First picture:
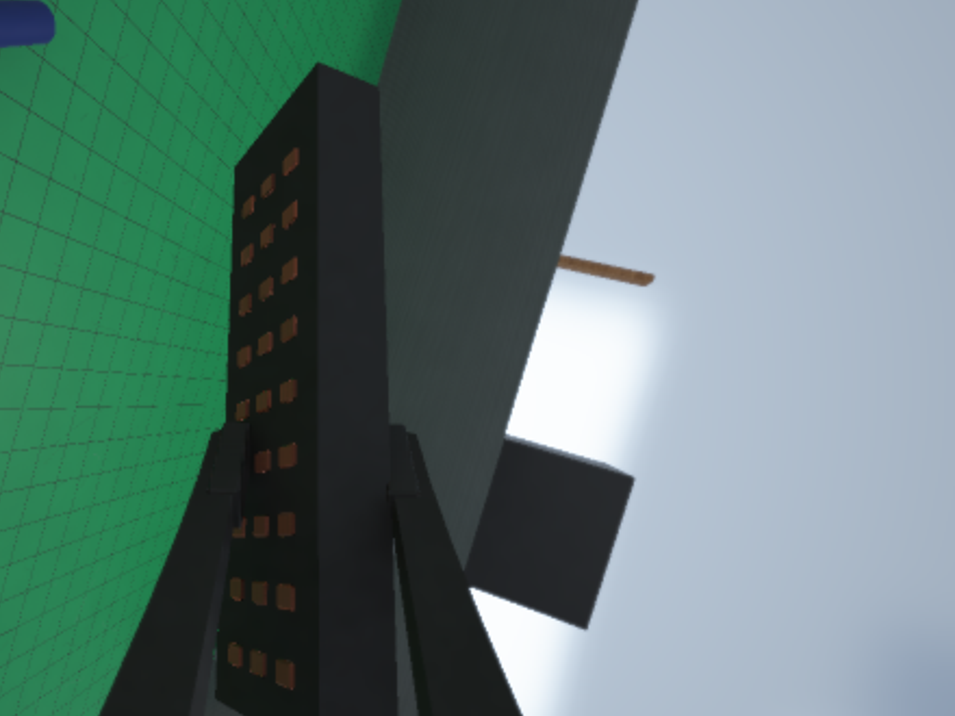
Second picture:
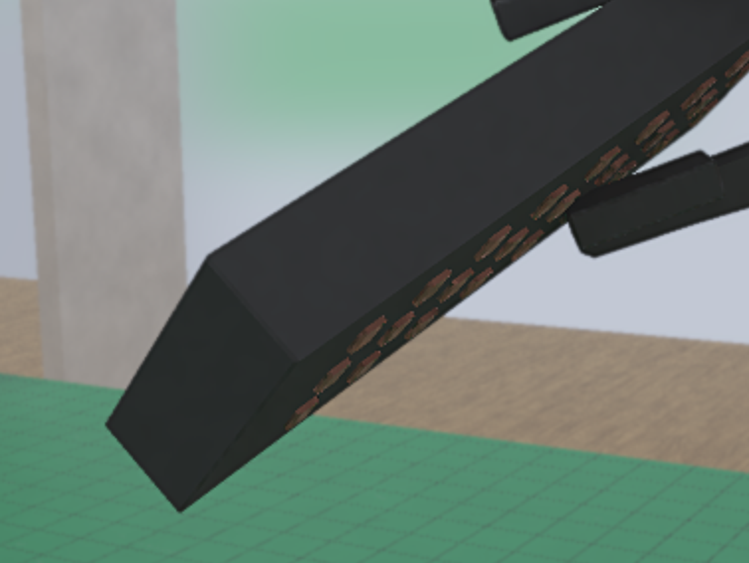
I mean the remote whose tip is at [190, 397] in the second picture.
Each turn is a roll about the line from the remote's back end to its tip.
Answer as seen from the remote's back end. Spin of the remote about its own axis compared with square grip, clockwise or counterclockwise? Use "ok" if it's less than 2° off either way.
clockwise
